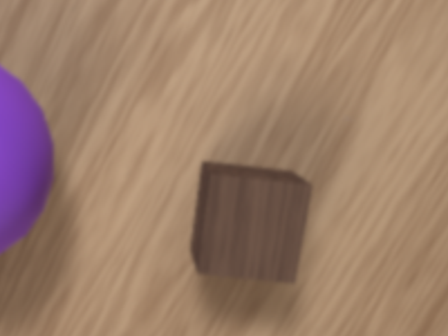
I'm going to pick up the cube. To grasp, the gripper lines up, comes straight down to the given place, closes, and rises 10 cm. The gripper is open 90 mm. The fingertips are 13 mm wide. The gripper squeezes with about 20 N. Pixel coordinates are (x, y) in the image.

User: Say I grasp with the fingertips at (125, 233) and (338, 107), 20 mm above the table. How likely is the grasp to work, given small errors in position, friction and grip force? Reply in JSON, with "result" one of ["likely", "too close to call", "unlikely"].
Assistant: {"result": "unlikely"}
